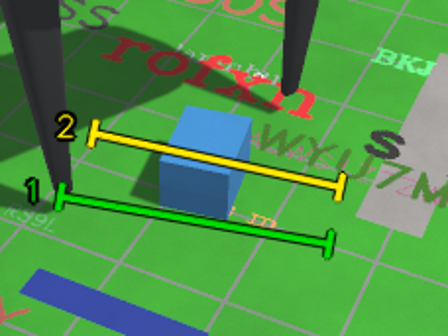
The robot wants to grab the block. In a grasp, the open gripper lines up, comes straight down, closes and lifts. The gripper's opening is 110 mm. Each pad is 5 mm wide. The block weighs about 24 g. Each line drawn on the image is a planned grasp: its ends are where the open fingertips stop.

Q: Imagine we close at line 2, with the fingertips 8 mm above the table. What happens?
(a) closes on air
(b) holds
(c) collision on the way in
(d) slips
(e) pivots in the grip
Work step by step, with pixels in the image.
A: Open fingertips: (93, 133) and (340, 187)
Way in: clear.
The fingers overlap it by 17 mm from their tips.
Width at the pads: 28 mm
Once gripped, the pads press on it head-on.
Weight: about 24 g
Center of mass: (206, 161), 8 mm horizontally from the middle of where it's gripped
The pads can hold that.
Answer: b
